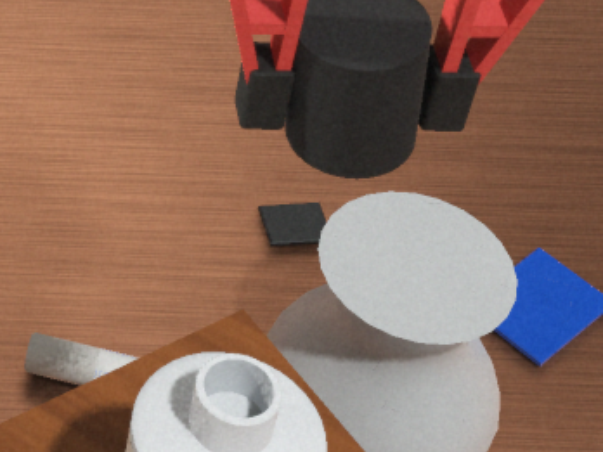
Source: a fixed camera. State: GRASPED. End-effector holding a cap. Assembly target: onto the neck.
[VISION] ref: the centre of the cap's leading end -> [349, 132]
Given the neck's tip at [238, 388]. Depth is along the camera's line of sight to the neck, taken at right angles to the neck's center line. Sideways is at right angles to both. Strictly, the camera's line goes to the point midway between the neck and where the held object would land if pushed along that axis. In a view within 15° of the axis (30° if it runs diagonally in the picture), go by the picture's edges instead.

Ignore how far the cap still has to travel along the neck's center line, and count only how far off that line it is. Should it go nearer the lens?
Yes
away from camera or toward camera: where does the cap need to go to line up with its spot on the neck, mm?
toward camera, 16 mm
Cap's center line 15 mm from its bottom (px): [356, 72]
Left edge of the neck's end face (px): [197, 375]
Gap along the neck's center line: 60 mm
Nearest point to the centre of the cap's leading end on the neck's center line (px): [286, 182]
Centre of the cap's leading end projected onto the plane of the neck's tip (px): [295, 337]
